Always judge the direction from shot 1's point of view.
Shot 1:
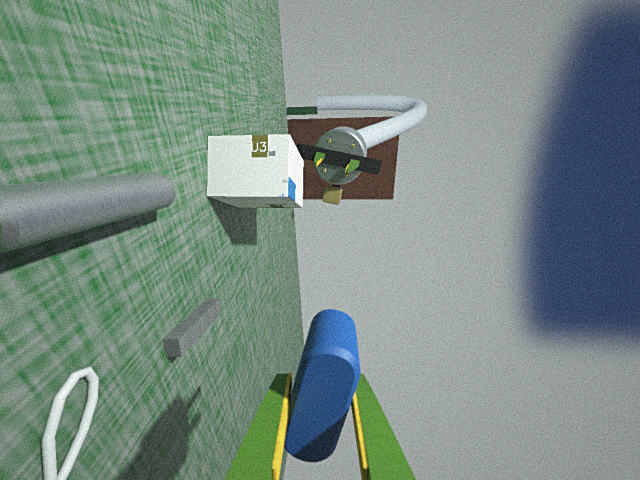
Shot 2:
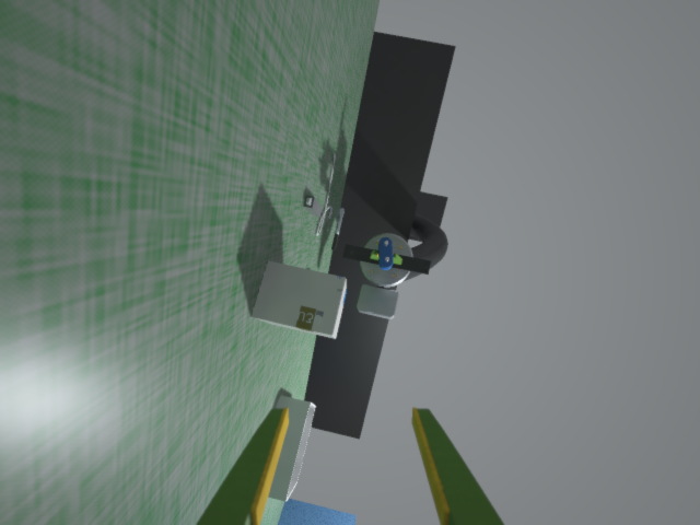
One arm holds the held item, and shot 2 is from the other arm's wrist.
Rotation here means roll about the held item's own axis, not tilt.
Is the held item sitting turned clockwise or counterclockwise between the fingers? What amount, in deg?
Clockwise, 15 deg
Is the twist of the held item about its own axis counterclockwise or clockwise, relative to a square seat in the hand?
Clockwise
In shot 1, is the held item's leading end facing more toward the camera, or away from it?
Away
